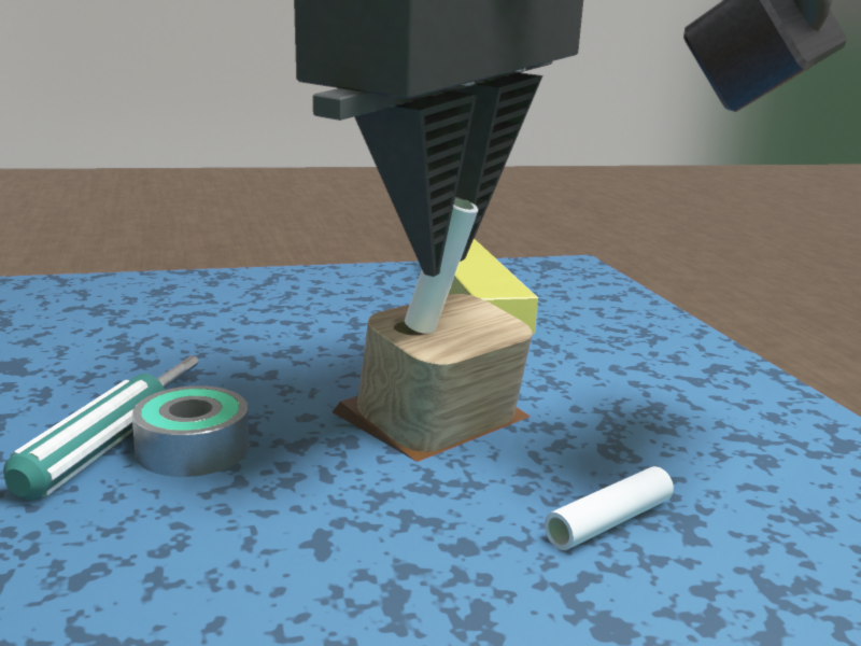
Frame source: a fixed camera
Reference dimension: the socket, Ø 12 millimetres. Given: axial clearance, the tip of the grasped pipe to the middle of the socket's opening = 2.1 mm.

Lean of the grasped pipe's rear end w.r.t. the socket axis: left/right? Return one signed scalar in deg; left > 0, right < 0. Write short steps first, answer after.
Leading end at x=420, y=324
30 mm back along its center line: x=445, y=252
If it were straight, that would be at x=431, y=248
The difference has a component of 13.6 px right
At about 2.86 px/mm, that's 13.6 / 2.86 = 4.8 mm
Its rear end leans asin(4.8 / 30) = 9° that way, so its leading end points left
=> -9
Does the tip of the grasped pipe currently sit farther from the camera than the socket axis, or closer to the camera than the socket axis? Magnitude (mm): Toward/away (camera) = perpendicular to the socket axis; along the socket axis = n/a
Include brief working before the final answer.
Leading end at x=420, y=324, socket at x=410, y=326
Gap along the axis ≈ 2.1 mm
Pushed straight in, it lands at x=419, y=329
Its miss has a component of 2.2 px closer to the camera
Scale that way ≈ 1.21 px/mm
Offset = 2.2 / 1.21 = 1.8 mm
=> Closer, 1.8 mm
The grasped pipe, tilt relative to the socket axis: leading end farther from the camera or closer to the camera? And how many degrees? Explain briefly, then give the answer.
If it were straight, the grasped pipe would be seen about 64° from end-on
It's seen about 63° from end-on
Its rear end leans 64 - 63 = 1° closer to the camera, so its leading end points farther from the camera
=> Farther, 1°
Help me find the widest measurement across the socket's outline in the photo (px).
32 px
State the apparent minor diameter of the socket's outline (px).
14 px
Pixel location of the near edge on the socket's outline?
x=409, y=333
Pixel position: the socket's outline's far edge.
x=411, y=319
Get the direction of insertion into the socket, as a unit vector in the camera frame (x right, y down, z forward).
[-0.14, 0.89, 0.44]
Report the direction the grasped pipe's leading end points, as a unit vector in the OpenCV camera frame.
[-0.30, 0.84, 0.45]
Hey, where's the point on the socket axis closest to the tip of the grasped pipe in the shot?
x=411, y=321
